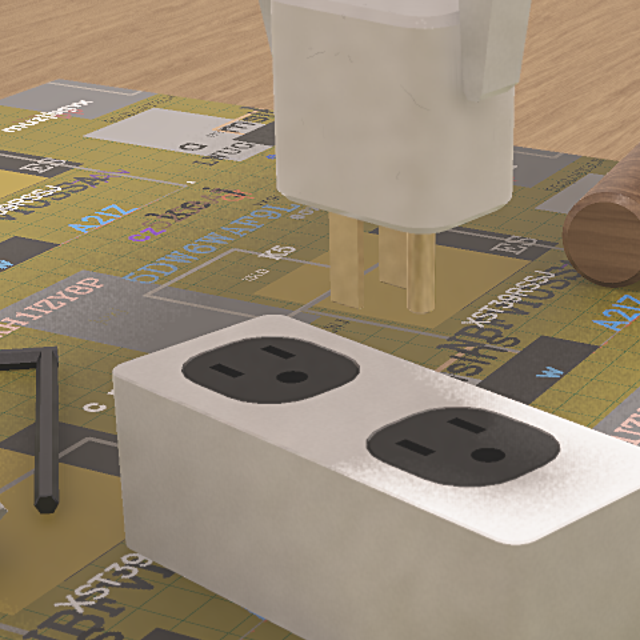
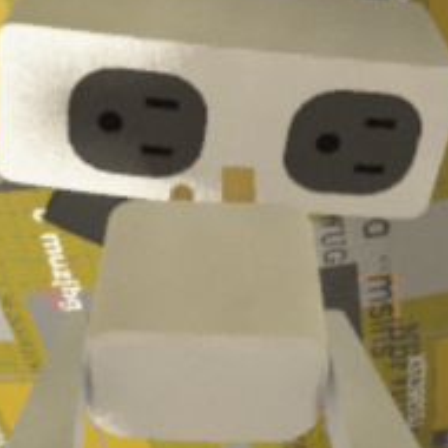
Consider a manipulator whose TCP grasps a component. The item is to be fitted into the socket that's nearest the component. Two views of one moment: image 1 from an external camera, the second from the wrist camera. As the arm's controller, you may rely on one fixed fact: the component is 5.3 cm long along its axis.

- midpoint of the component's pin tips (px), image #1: (394, 302)
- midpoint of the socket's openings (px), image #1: (462, 445)
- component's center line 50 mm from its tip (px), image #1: (392, 9)
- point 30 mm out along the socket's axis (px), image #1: (463, 278)
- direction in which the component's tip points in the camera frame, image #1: [-0.01, 0.90, 0.44]
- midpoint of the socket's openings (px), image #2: (136, 125)
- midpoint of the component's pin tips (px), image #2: (210, 193)
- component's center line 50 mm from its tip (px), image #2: (204, 383)
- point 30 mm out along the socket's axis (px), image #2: (123, 208)
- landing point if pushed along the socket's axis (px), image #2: (211, 135)
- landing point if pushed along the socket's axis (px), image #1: (396, 416)
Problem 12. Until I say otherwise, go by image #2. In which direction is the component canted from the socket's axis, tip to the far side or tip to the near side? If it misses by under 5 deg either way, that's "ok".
ok
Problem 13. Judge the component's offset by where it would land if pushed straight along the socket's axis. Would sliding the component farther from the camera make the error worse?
Yes
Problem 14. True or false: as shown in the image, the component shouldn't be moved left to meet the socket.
False
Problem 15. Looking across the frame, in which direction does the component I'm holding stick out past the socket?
To the right.
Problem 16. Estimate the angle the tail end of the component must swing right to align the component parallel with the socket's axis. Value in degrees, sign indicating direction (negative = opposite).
1
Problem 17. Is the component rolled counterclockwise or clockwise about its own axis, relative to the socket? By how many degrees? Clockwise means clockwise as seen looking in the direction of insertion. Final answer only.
counterclockwise, 5 deg
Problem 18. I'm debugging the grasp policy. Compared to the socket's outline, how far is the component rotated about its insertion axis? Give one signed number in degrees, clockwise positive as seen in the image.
-5°
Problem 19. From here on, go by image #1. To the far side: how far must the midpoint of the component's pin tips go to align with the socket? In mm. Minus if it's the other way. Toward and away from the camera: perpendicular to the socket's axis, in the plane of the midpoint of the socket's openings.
-12
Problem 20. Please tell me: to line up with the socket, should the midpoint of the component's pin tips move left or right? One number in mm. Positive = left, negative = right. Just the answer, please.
-12
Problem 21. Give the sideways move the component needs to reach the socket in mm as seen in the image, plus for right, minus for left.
+12 mm
